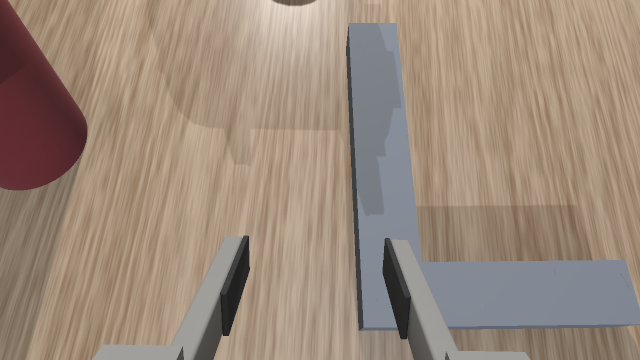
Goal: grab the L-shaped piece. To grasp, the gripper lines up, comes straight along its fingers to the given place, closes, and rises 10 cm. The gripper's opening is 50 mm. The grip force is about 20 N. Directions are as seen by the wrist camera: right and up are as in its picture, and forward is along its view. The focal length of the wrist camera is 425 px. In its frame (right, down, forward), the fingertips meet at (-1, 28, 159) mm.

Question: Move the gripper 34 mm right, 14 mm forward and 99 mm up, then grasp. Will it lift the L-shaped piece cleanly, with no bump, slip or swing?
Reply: No

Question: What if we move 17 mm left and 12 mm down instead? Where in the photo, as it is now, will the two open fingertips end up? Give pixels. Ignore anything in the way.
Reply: (205, 286) and (339, 288)

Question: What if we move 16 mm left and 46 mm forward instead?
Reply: (233, 236) and (336, 238)

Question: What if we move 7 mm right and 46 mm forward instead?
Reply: (279, 236) and (382, 238)
